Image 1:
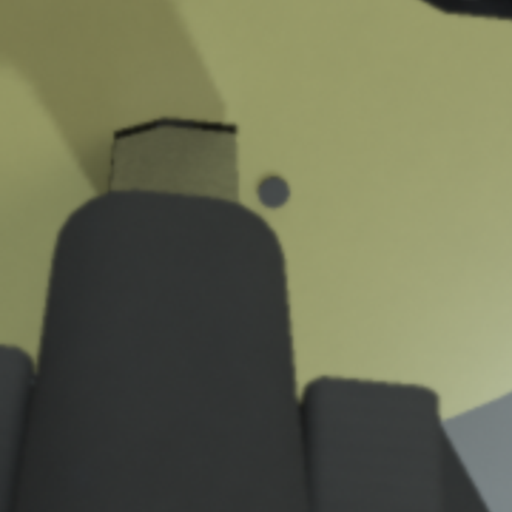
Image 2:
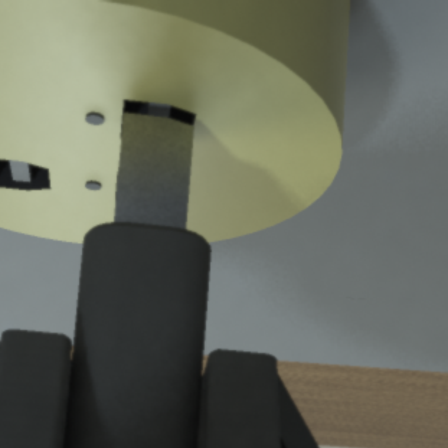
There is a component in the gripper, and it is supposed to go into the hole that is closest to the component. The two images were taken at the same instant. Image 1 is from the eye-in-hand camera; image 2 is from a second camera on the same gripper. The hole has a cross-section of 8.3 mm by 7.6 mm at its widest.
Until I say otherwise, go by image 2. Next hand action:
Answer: It's lined up and straight, so push it straight in.
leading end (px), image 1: (170, 186)
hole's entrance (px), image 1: (170, 180)
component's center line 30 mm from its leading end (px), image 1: (162, 452)
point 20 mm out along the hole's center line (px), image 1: (166, 338)
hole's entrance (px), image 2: (157, 123)
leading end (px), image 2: (156, 134)
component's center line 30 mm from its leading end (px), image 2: (132, 414)
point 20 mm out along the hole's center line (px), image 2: (141, 307)
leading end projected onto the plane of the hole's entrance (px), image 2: (157, 124)
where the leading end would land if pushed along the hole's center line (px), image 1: (170, 179)
